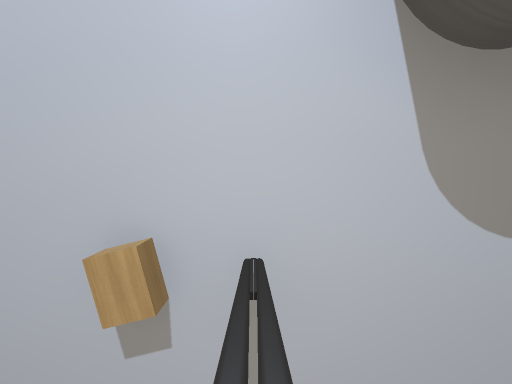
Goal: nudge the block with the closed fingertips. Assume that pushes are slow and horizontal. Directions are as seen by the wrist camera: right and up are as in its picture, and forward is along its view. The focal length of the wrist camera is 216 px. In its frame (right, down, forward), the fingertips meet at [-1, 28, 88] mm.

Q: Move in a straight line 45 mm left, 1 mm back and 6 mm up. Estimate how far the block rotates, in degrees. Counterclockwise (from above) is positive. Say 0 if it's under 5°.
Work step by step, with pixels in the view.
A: The push goes from [253, 261] to [142, 247].
In the view, it goes mostly left.
The center of mass is at [128, 280].
The push's line passes above the center of mass.
Pushing left, above the center of mass, turns it counterclockwise.
Answer: 27
